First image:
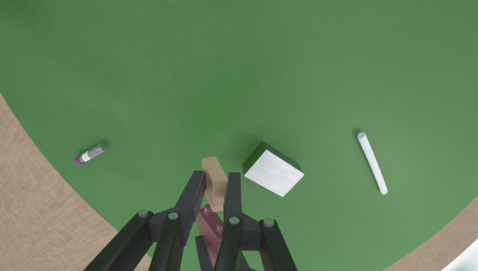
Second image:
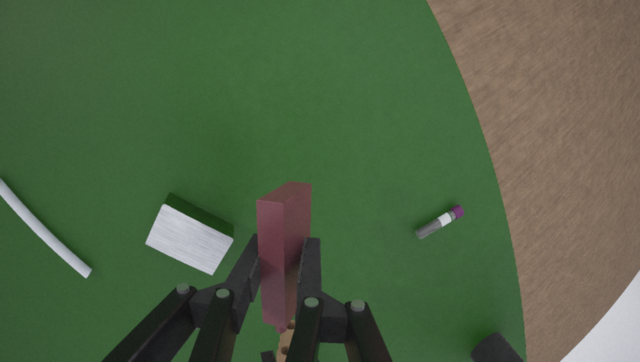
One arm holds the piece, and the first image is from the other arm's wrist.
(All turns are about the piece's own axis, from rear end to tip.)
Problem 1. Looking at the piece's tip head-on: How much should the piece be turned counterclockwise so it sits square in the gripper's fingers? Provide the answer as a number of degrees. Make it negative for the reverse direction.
-15
